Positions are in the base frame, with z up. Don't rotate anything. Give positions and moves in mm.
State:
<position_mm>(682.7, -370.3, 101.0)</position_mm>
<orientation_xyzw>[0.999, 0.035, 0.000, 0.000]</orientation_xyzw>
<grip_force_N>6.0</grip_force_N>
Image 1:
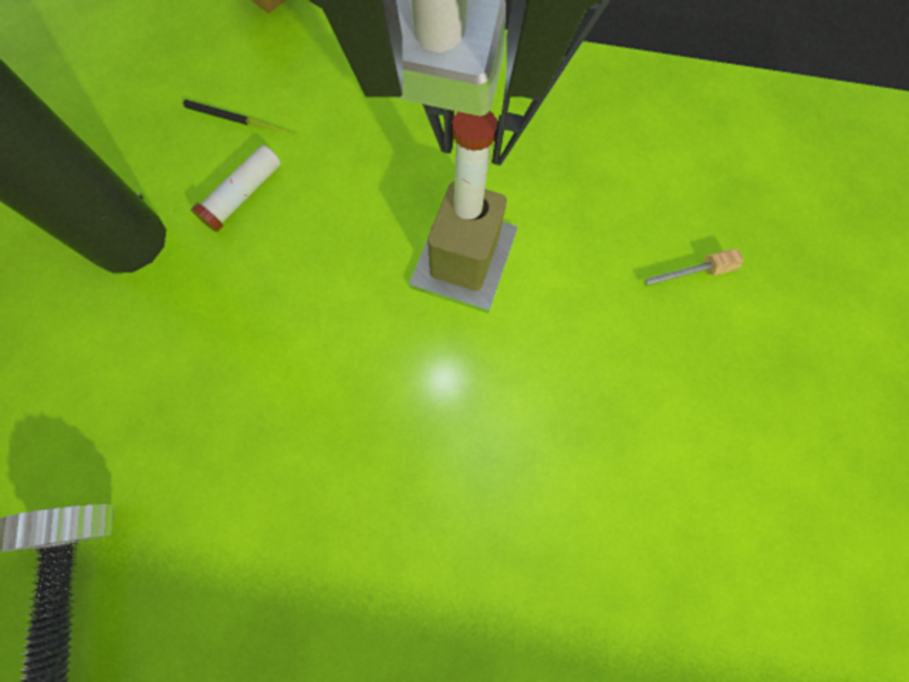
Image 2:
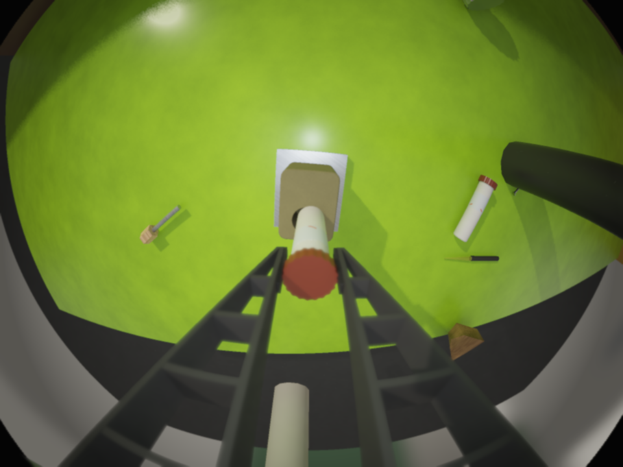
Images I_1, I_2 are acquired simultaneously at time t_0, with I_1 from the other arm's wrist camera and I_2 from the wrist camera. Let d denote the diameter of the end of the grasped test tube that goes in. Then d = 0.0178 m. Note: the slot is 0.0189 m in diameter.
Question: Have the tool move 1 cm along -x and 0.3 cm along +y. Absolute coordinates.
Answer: (672.7, -367.3, 101.0)
